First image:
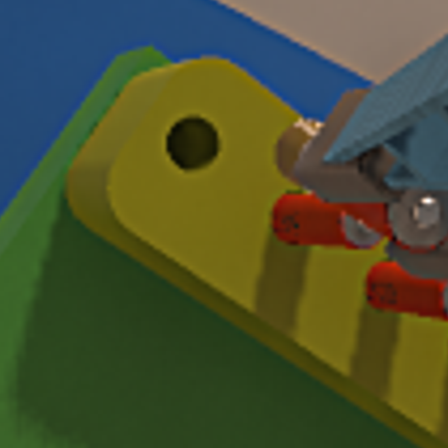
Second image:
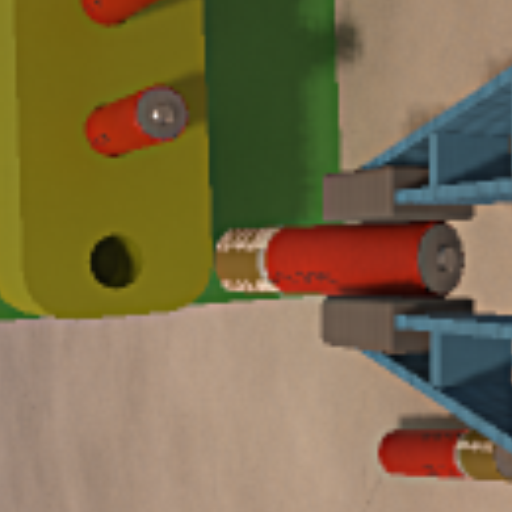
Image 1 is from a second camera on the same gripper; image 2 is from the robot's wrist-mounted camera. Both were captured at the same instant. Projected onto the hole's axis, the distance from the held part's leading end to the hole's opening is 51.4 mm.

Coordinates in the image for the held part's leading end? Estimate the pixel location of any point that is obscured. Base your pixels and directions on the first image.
[305, 152]
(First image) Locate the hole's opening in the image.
[193, 144]
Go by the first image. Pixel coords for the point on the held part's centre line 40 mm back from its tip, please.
[410, 204]
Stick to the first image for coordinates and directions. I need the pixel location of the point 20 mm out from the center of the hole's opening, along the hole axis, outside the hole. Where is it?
[235, 140]
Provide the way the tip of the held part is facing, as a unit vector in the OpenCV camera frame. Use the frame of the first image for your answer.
[-0.42, -0.14, 0.90]
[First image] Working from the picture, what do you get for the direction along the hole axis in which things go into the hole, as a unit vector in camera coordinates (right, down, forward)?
[-0.55, 0.05, 0.83]
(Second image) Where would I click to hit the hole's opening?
[116, 261]
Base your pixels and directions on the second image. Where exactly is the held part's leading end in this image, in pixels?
[238, 260]
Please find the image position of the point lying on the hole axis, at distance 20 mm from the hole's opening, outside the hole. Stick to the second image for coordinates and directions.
[150, 261]
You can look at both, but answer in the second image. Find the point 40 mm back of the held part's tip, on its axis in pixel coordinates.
[420, 258]
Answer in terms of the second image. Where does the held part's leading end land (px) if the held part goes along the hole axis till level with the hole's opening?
[133, 260]
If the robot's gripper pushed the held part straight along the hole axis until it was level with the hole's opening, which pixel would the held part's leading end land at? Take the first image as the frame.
[183, 159]
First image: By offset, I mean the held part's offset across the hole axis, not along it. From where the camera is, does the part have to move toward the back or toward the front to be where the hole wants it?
back
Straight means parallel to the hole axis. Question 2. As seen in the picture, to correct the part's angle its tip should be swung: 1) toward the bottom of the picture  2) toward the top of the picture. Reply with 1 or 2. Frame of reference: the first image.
1
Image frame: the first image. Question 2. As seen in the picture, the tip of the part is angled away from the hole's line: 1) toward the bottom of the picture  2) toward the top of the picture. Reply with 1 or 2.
2
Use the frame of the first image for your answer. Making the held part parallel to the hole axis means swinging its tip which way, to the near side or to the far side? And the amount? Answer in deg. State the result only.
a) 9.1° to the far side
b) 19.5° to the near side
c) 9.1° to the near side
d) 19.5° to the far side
c
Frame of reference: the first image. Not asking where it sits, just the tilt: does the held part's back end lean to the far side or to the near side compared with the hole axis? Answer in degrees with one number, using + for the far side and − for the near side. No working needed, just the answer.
-9.1
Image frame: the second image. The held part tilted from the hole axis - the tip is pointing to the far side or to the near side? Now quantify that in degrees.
Near side, 13.8°
